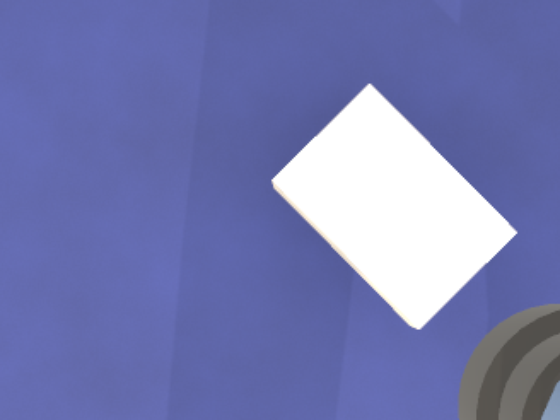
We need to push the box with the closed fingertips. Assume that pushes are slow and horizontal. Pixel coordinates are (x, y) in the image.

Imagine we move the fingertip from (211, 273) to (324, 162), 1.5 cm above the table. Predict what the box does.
It slides, and turns clockwise by about 35° (seen from above).
